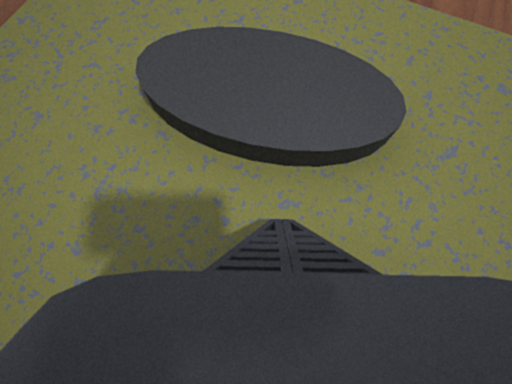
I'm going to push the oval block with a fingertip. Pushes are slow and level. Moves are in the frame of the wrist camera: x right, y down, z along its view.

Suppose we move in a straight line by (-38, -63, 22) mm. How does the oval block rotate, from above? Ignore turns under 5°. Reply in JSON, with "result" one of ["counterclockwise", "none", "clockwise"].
{"result": "clockwise"}
